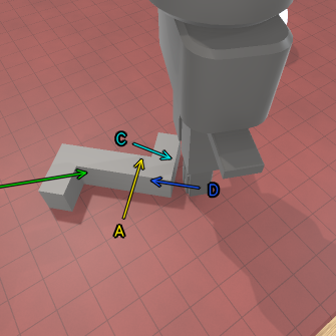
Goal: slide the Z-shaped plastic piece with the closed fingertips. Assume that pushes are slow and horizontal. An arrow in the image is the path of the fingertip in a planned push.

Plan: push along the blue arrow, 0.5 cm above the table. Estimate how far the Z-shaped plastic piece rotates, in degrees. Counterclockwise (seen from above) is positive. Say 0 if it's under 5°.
0
